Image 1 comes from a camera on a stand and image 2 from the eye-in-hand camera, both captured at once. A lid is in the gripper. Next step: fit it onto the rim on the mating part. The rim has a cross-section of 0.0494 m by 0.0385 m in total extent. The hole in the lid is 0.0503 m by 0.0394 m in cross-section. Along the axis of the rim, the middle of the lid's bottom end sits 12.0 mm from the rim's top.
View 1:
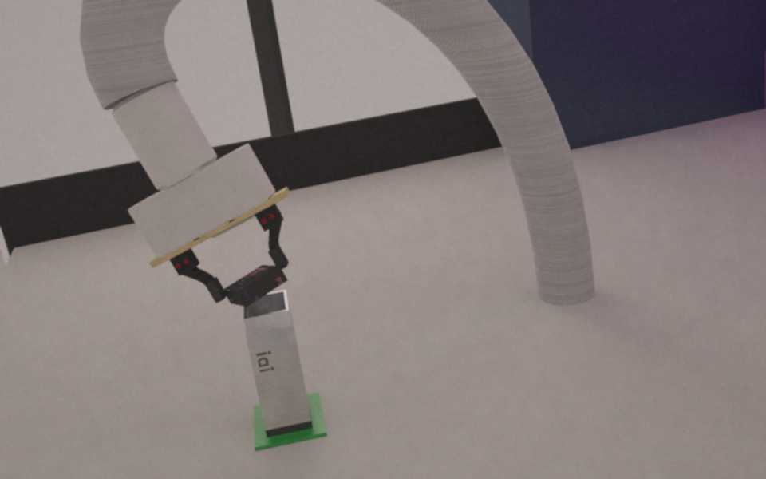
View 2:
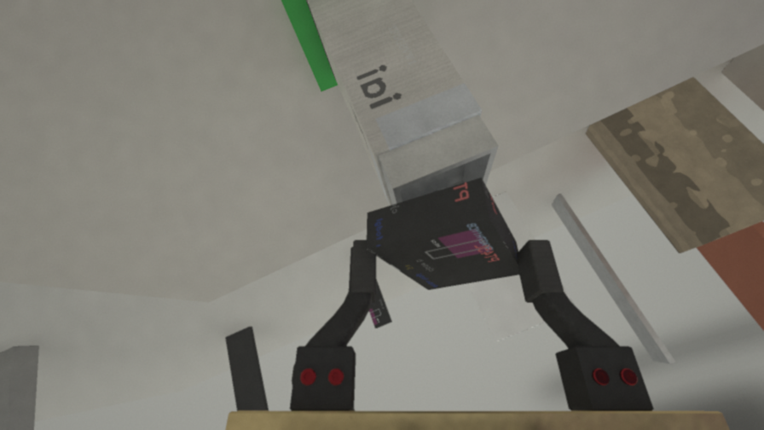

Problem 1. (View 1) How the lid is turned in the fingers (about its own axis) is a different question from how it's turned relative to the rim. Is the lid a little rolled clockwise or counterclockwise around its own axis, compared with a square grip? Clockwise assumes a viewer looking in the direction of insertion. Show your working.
Across its leading end, its midline runs from [238, 305] to [278, 279]
Square in the fingers, that would run from [238, 303] to [279, 281]
So it's rolled about 30° counterclockwise
So: Counterclockwise
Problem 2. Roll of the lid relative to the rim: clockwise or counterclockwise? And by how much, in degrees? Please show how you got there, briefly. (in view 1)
Across its leading end, its midline runs from [238, 305] to [278, 279]
Matched to the rim, that would run from [237, 304] to [280, 280]
So it's rolled about 21° counterclockwise
So: Counterclockwise, 21 deg
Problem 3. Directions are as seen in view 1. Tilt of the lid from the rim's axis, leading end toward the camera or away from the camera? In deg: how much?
Toward, 10 deg
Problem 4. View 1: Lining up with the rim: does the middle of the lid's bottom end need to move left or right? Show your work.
Leading end at [258, 292], rim at [265, 303]
Gap along the axis ≈ 12.0 mm
Pushed straight on, it lands at [261, 305]
Its miss has a component of 4.3 px left
Scale that way ≈ 1.16 px/mm
Offset = 4.3 / 1.16 = 3.7 mm
So: Right
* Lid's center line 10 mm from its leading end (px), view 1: [253, 282]
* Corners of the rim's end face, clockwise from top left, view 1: [243, 297], [285, 289], [289, 310], [243, 318]
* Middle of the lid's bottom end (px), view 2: [447, 227]
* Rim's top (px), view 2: [443, 197]
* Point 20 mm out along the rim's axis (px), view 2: [465, 241]
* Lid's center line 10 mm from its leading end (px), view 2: [450, 251]
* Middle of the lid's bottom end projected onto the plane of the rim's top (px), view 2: [435, 202]
